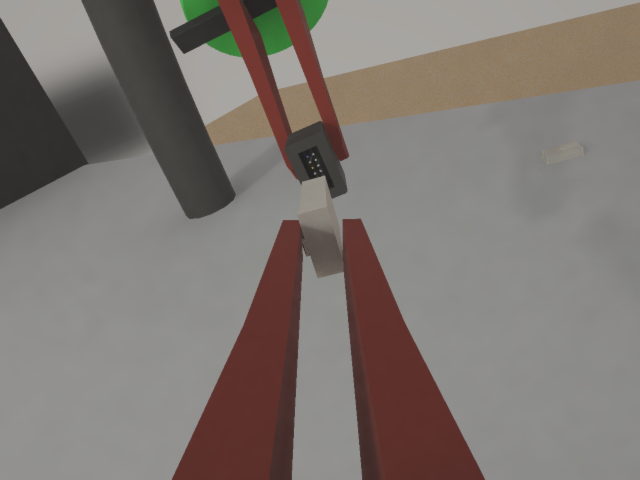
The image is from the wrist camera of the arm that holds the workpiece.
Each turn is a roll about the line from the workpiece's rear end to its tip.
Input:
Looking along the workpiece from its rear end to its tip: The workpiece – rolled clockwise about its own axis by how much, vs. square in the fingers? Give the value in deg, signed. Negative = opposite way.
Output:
-15
